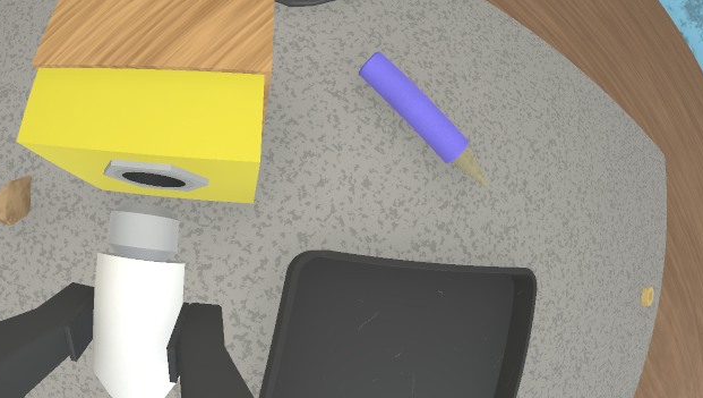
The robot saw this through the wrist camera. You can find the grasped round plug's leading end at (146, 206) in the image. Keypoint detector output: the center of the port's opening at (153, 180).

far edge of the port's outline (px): (152, 185)
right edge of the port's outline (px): (185, 184)
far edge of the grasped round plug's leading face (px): (146, 209)
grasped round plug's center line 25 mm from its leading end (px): (138, 298)
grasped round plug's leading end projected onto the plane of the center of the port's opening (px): (150, 175)

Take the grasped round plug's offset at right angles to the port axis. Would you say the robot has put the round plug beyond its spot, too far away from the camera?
No

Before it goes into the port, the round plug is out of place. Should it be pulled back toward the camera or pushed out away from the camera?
Pushed out

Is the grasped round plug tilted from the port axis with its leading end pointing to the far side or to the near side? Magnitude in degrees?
0°

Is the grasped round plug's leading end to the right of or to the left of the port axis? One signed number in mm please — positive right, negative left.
-1.2

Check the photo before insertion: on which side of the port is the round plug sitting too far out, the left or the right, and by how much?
The left, 1.2 mm

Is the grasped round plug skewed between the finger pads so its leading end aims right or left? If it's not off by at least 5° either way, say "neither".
neither
